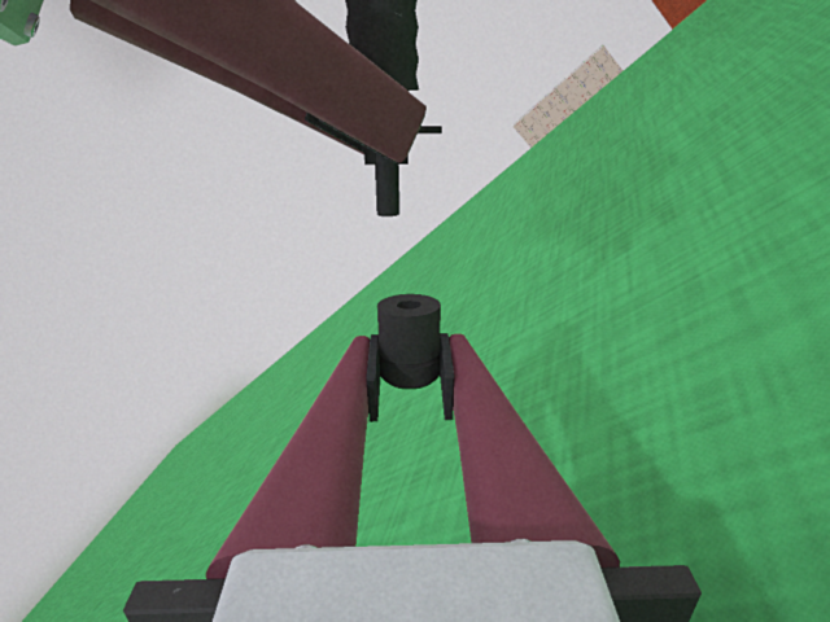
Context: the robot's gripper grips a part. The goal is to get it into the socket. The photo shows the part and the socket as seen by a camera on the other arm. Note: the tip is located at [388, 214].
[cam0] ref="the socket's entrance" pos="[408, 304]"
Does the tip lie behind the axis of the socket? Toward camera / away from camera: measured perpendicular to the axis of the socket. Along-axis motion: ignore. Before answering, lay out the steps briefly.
Tip at [388, 214], socket at [408, 304]
Gap along the axis ≈ 25.7 mm
Pushed straight in, it lands at [391, 300]
Its miss has a component of 5.0 px away from the viewer
Scale that way ≈ 1.19 px/mm
Offset = 5.0 / 1.19 = 4.2 mm
Answer: yes

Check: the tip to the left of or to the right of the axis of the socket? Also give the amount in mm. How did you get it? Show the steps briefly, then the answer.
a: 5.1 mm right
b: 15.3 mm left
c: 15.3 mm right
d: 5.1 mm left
Tip at [388, 214], socket at [408, 304]
Gap along the axis ≈ 25.7 mm
Pushed straight in, it lands at [391, 300]
Its miss has a component of 17.4 px to the left
Scale that way ≈ 3.38 px/mm
Offset = 17.4 / 3.38 = 5.1 mm
Answer: d
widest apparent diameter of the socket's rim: 24 px
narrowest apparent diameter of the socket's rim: 9 px
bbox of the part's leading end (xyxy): [376, 212, 400, 217]
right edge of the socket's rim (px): [420, 304]
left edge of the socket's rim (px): [396, 304]
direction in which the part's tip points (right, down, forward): [0.01, 0.93, 0.36]
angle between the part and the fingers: 61 degrees
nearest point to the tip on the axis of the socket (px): [407, 217]
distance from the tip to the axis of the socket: 6.6 mm
